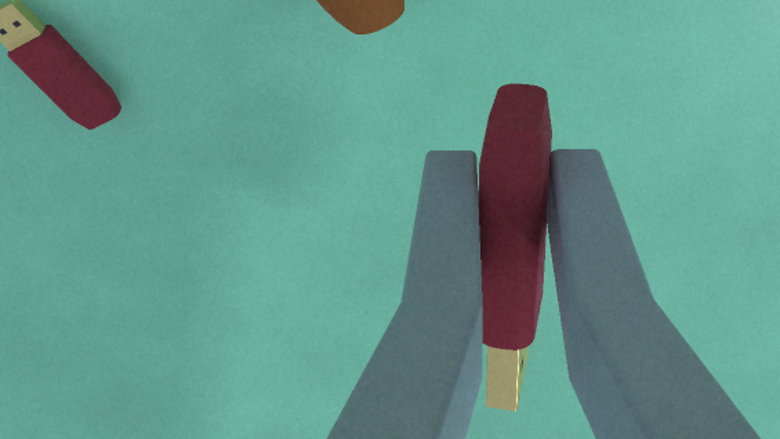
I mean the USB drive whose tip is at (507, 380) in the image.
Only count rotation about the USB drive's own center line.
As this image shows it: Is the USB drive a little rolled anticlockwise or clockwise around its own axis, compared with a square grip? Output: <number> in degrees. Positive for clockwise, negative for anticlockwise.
11.0
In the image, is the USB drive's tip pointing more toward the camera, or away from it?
Away
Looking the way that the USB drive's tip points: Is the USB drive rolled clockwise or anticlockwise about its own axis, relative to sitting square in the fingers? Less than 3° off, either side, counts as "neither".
Clockwise
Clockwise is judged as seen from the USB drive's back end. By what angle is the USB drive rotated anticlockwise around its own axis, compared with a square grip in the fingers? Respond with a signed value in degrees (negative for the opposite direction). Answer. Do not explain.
-11.0
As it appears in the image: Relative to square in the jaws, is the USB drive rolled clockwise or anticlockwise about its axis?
Clockwise
